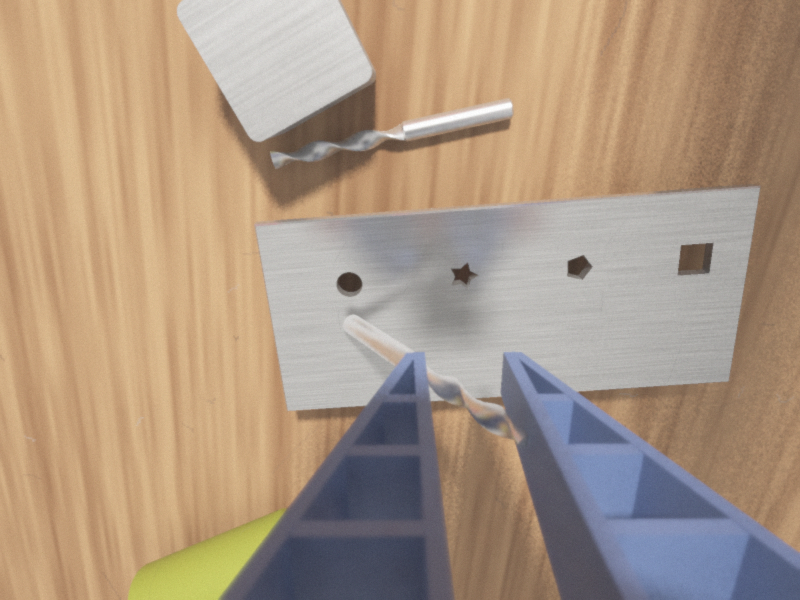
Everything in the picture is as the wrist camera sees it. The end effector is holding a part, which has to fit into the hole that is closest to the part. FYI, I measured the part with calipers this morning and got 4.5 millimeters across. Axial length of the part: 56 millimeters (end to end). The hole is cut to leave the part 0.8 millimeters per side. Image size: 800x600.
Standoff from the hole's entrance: 2.1 mm
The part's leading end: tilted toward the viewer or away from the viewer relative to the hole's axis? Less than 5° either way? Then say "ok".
Away
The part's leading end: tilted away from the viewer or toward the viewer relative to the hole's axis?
Away
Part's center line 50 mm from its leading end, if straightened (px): x=322, y=461
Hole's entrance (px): x=349, y=284
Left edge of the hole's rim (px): x=336, y=281
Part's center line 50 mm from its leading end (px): x=501, y=423
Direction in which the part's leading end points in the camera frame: [-0.55, -0.28, 0.78]
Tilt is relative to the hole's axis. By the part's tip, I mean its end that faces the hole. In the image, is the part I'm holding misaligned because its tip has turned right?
No
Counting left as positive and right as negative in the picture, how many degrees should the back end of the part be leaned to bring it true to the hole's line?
32°
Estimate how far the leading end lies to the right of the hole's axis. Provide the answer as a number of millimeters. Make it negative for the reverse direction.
2.3
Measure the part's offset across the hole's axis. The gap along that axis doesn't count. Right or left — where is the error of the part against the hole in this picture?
Right
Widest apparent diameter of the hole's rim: 26 px
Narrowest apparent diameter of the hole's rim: 25 px
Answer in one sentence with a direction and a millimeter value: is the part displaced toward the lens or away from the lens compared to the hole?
It is displaced 8.5 mm away from the lens.
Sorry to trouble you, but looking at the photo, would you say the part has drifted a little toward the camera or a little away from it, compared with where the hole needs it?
away
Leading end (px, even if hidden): x=350, y=323
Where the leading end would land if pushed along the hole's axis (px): x=351, y=319
